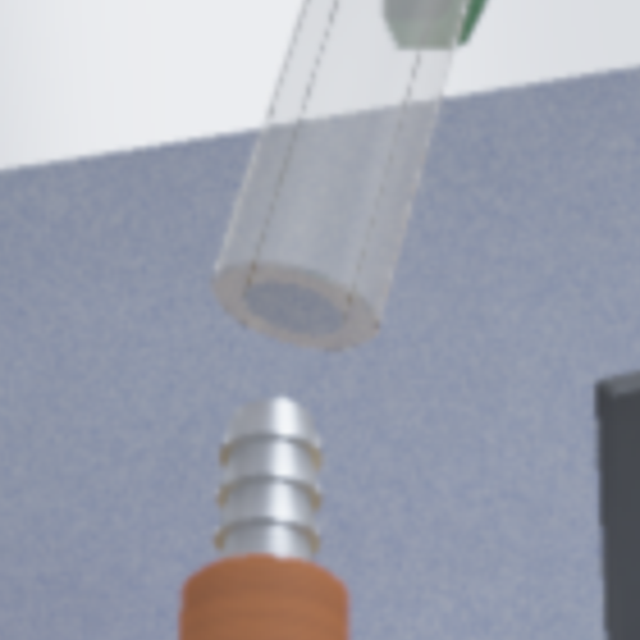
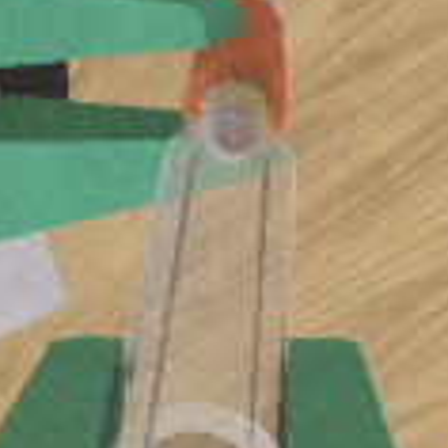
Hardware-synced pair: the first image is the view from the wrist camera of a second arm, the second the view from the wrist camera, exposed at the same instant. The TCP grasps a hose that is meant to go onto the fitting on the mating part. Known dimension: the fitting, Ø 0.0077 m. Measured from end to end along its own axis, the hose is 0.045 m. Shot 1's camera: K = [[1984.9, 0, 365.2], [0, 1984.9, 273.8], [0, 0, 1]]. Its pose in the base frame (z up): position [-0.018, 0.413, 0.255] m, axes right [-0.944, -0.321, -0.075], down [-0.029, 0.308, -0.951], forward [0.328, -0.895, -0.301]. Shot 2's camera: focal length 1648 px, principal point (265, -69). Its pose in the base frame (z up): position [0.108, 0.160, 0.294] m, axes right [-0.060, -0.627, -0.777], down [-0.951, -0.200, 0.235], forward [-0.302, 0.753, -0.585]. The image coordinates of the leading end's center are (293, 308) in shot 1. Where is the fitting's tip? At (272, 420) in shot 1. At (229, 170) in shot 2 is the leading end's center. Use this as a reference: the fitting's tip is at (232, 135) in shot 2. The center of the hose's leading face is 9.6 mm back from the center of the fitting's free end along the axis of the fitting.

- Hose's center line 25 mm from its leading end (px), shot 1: (372, 46)
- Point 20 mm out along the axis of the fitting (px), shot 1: (281, 203)
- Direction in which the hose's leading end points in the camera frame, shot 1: [-0.24, 0.85, -0.46]
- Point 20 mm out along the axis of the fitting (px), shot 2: (227, 184)
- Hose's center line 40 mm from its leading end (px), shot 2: (200, 429)
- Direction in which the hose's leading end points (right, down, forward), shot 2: [0.03, -0.35, 0.93]
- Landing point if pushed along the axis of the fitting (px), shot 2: (231, 148)
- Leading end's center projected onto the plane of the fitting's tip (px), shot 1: (289, 417)

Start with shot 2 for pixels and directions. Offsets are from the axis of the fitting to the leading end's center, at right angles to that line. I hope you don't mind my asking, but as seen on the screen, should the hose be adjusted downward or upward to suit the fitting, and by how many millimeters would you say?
Upward, 1.4 mm

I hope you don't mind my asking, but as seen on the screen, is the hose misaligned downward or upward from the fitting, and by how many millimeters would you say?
Downward, 1.4 mm

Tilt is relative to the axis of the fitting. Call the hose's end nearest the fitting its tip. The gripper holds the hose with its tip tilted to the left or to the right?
The tip is tilted to the right.

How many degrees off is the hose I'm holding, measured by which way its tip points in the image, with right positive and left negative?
2°

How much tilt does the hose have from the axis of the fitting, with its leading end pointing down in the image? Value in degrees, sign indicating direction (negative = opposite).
-15

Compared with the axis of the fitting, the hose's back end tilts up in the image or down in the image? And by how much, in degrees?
Down, 15 degrees
